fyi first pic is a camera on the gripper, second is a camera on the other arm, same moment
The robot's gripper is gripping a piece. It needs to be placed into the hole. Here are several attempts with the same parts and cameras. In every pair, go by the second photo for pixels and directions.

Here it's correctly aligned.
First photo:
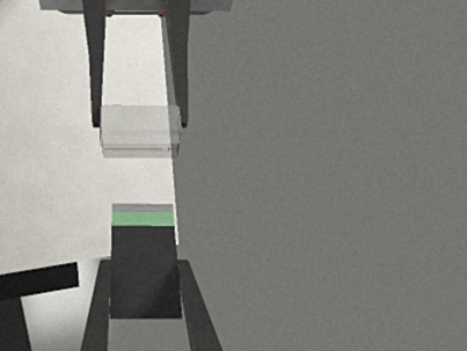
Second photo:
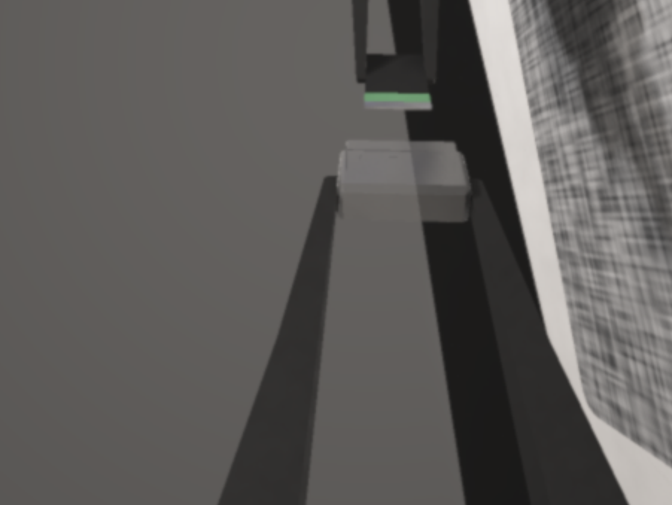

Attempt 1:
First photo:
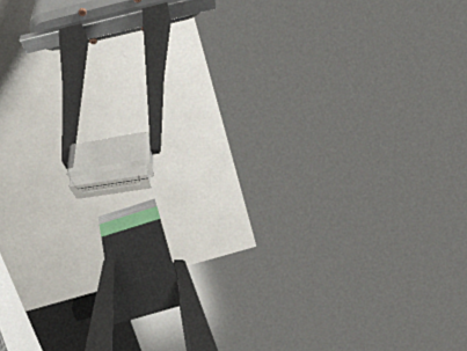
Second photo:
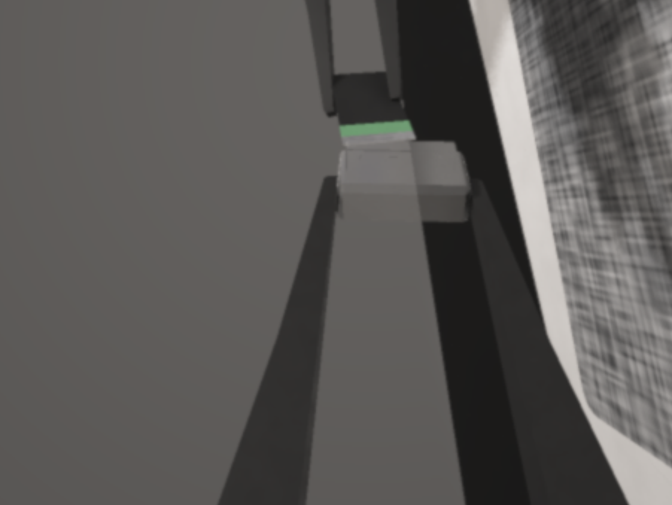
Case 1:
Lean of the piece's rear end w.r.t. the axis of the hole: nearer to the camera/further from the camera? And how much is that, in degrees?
4° nearer

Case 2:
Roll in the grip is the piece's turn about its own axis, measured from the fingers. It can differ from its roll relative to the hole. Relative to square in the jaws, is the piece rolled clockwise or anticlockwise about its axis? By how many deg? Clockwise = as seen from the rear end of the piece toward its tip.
17° anticlockwise

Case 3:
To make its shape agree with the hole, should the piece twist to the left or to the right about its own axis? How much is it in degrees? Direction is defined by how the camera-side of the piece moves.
1° left

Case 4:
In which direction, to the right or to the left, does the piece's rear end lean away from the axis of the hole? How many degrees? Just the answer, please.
11° left
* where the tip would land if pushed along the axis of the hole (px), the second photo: (379, 160)

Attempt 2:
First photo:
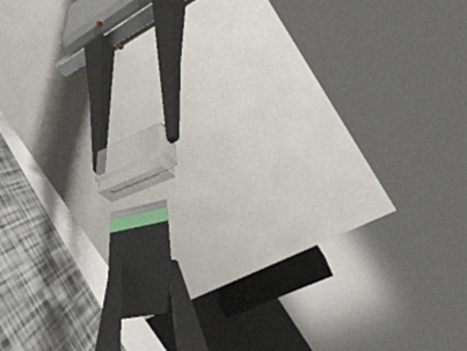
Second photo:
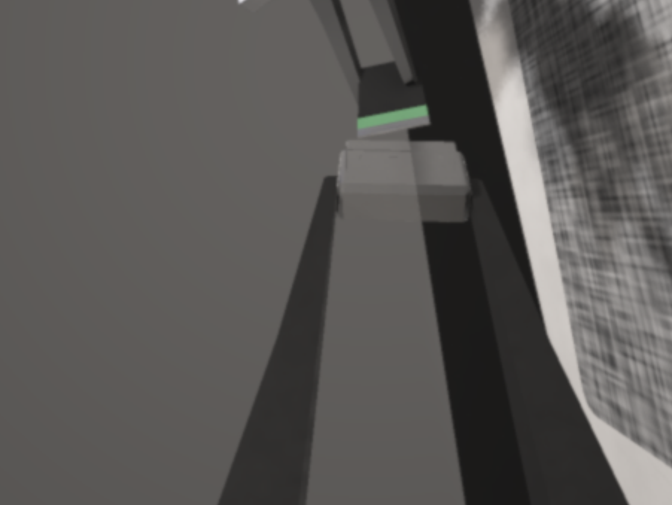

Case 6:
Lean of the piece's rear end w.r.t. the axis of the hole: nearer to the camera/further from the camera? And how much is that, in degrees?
4° nearer

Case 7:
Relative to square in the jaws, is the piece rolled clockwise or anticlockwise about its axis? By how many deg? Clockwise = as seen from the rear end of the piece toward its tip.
23° anticlockwise

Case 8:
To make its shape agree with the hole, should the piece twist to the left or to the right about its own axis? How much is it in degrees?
14° right

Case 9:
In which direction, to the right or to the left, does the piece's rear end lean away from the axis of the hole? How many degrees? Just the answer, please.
2° left
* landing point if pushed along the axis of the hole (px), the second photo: (394, 151)

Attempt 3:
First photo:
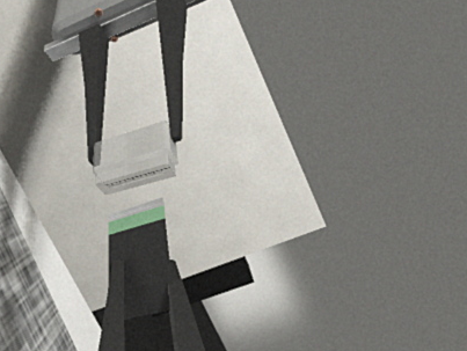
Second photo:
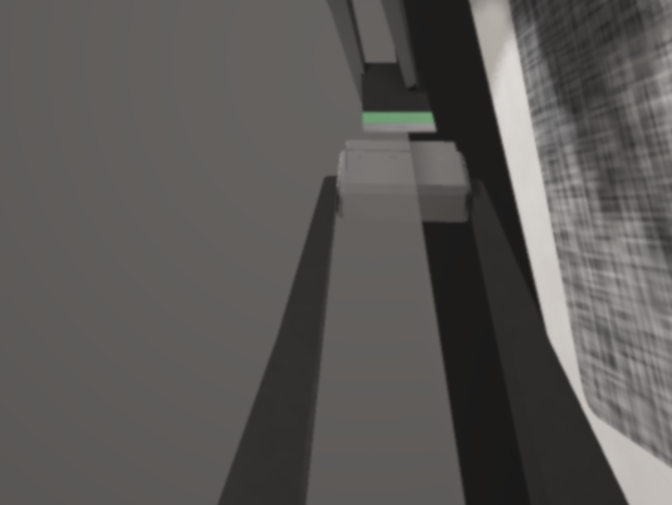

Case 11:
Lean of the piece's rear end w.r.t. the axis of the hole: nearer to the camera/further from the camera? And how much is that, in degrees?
4° nearer

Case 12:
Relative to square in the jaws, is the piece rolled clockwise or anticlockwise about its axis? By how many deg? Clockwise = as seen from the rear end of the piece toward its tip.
27° anticlockwise

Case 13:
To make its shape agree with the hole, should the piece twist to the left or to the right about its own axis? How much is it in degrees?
1° left

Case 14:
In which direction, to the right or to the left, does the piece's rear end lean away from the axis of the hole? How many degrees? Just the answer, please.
3° left
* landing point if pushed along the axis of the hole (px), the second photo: (401, 154)

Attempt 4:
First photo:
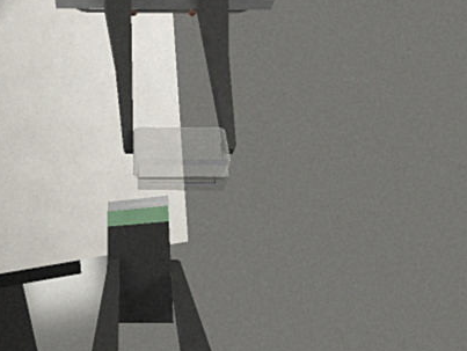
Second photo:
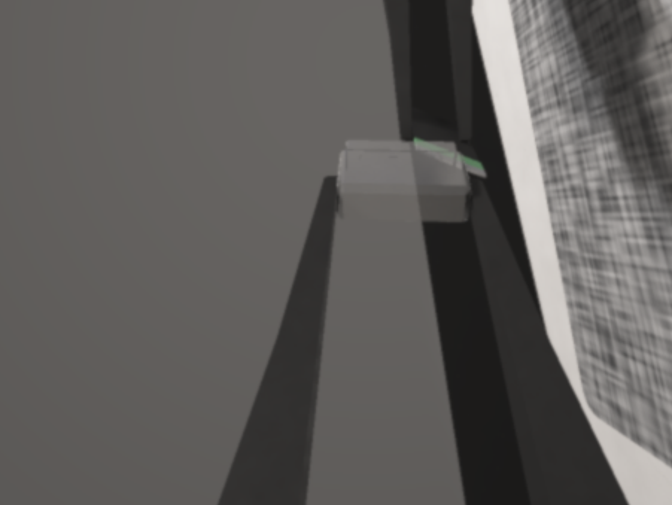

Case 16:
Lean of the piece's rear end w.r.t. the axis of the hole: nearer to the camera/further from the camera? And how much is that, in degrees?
13° further

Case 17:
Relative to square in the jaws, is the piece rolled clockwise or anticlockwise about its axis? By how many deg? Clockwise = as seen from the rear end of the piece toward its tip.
21° anticlockwise

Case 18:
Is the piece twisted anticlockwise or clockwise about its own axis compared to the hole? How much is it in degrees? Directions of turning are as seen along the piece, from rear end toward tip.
21° anticlockwise

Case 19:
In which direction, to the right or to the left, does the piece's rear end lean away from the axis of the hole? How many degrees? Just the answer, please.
2° left
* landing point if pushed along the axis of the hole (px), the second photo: (452, 170)

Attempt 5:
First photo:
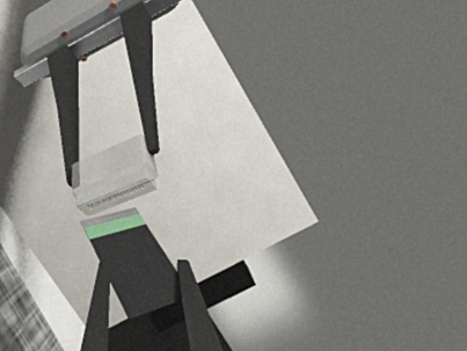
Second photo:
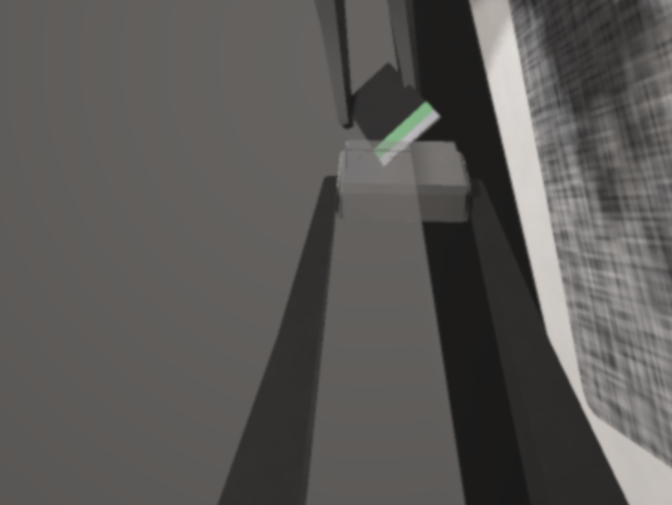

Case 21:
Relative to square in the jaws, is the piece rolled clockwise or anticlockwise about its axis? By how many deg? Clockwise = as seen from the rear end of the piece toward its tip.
7° clockwise

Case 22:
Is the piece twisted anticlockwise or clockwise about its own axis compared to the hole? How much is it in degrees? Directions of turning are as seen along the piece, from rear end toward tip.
39° clockwise

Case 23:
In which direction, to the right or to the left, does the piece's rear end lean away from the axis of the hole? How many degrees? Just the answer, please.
21° left
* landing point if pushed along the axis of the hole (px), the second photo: (413, 154)
